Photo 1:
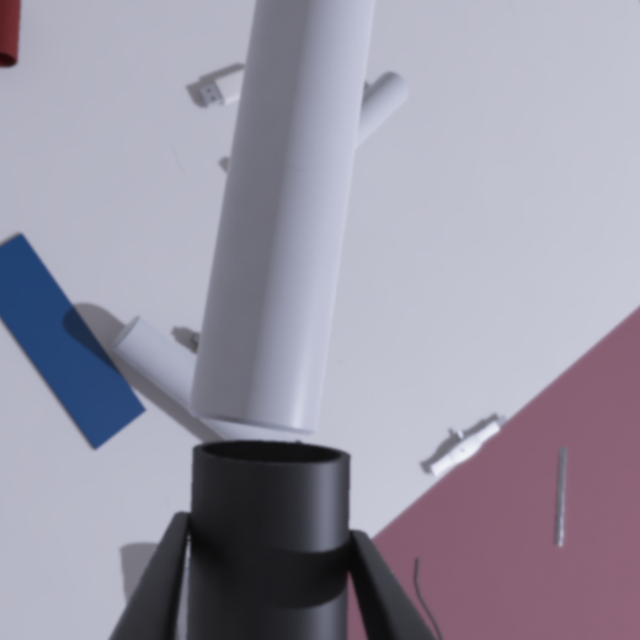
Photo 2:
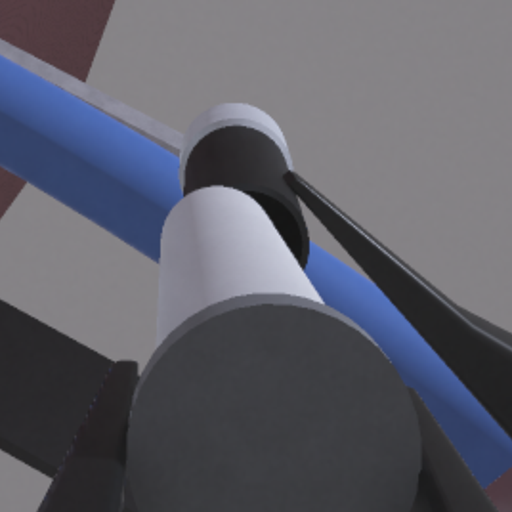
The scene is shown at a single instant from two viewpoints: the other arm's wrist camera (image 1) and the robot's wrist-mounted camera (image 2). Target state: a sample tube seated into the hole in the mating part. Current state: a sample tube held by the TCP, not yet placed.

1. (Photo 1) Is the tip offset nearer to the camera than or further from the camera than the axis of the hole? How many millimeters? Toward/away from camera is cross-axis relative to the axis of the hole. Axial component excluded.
5 mm further
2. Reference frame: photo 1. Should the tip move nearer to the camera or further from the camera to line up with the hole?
nearer
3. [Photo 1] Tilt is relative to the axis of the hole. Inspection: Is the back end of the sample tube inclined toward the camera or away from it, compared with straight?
The back end is inclined 7° away from the camera.
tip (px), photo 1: (250, 426)
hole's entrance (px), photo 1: (270, 450)
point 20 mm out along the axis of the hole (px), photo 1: (274, 334)
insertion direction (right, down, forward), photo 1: [-0.03, 1.00, -0.05]
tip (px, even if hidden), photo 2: (217, 242)
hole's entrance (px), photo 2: (245, 245)
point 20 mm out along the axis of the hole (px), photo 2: (249, 280)
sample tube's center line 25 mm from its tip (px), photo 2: (223, 264)
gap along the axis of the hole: 3 mm
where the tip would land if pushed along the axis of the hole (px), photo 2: (216, 236)
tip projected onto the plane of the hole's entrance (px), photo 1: (250, 445)
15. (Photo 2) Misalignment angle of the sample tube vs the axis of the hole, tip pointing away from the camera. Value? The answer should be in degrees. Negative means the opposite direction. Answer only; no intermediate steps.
9
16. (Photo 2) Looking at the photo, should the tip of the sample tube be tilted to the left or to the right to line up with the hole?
To the right.
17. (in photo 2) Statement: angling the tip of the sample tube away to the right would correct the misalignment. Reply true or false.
true
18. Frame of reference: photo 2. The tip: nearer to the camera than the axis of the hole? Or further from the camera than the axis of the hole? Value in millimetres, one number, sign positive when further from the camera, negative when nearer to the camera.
-2
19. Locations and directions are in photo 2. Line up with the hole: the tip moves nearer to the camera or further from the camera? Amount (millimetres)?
2 mm further
